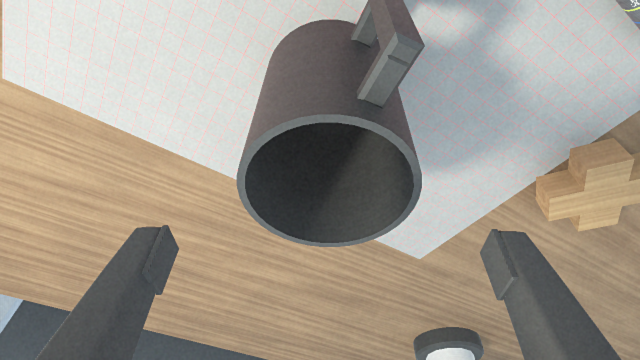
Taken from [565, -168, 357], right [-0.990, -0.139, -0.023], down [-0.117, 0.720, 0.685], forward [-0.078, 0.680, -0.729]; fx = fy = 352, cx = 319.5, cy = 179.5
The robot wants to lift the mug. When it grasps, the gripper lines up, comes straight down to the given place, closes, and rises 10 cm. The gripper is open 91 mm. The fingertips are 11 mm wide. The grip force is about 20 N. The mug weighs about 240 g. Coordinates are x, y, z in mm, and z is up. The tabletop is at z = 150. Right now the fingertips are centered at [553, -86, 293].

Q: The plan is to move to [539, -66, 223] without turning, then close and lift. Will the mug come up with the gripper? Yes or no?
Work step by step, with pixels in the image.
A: Open fingertips: [257, 147] and [446, 149]
Their height above the table: 73 mm
Way in: a finger hits the mug at [243, 175].
Answer: No
